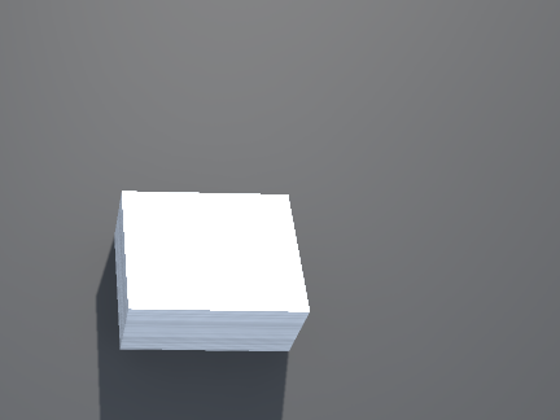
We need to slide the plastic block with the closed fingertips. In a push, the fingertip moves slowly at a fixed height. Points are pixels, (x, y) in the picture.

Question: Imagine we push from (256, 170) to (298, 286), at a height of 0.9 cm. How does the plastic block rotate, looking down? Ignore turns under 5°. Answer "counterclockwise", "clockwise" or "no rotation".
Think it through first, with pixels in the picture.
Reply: In the picture, it goes mostly down.
The center of mass is at (204, 271). Projected to the push's height, it's at (203, 275).
The push's line passes right of the center of mass.
Pushing down, right of the center of mass, turns it clockwise.
Answer: clockwise
